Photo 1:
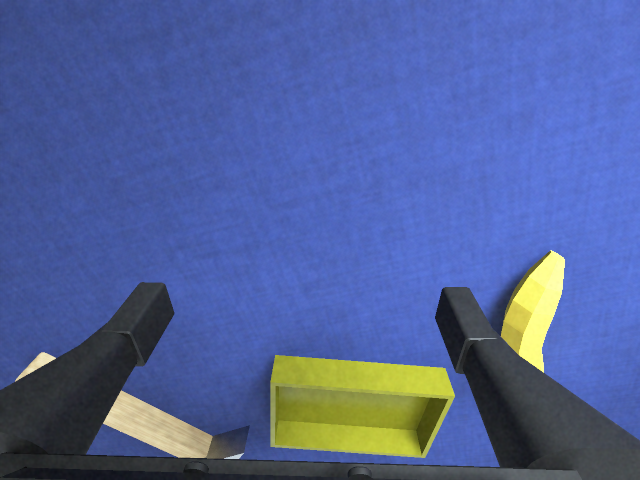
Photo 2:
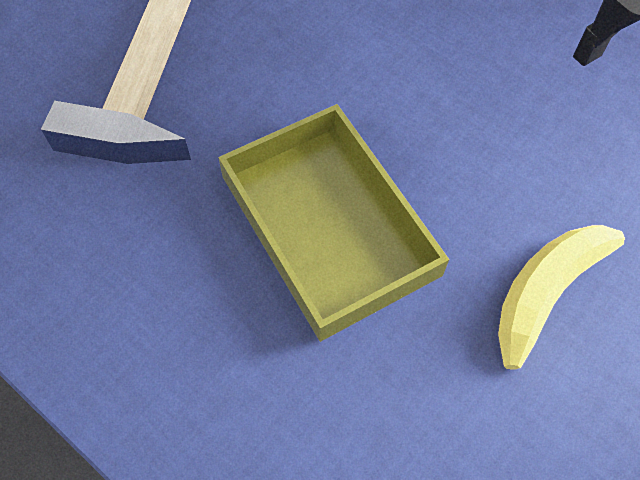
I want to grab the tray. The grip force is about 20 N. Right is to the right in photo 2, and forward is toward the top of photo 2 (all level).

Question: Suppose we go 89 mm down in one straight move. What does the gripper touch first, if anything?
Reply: The table
